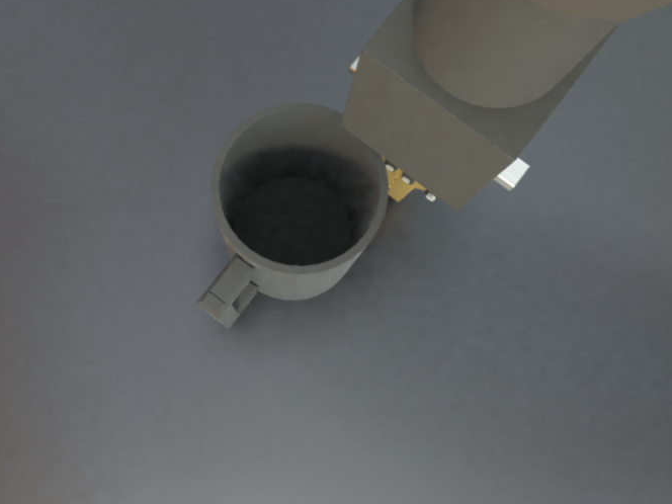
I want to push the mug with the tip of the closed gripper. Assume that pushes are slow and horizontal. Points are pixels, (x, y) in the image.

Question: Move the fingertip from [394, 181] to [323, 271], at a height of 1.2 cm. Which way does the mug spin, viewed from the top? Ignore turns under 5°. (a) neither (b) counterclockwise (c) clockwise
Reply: c
